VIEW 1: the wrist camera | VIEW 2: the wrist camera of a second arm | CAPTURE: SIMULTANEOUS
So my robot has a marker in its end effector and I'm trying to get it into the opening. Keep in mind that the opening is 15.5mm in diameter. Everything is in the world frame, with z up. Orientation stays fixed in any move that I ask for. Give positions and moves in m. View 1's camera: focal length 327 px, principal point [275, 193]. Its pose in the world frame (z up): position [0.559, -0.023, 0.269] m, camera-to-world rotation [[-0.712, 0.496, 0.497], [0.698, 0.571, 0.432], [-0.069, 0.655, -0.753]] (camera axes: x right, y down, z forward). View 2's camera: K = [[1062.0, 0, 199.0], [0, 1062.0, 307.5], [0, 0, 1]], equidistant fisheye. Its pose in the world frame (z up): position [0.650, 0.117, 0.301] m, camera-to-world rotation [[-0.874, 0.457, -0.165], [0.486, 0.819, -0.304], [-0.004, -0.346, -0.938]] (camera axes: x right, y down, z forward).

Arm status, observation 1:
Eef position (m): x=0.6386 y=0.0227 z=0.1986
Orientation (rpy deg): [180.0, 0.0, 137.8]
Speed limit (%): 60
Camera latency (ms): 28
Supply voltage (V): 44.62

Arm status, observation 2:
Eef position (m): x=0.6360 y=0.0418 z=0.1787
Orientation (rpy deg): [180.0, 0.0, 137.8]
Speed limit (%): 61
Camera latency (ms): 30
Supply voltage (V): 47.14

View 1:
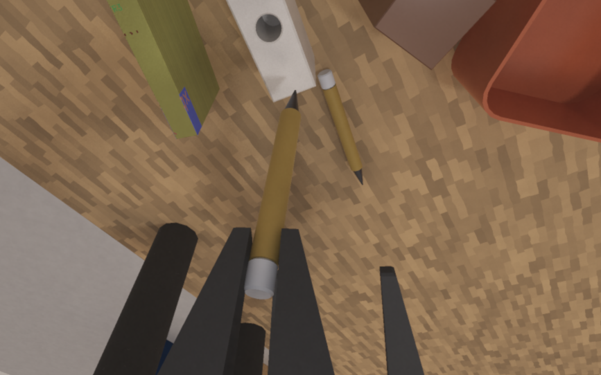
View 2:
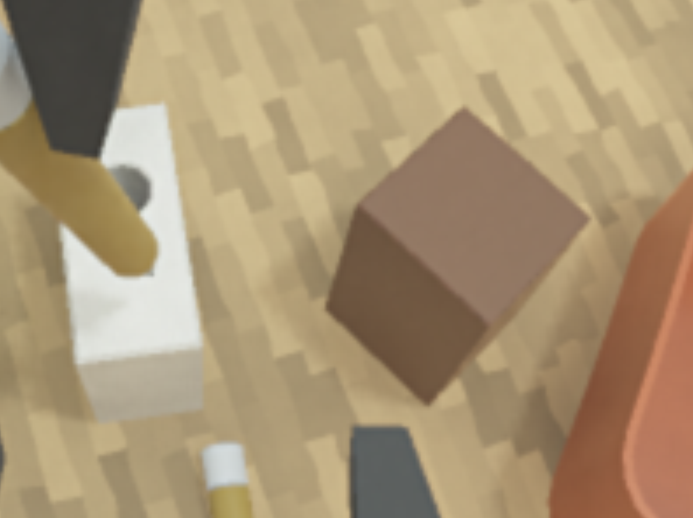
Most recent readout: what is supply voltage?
47.14 V
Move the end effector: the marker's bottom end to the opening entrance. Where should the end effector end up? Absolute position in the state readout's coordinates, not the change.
x=0.6288 y=0.0095 z=0.1574
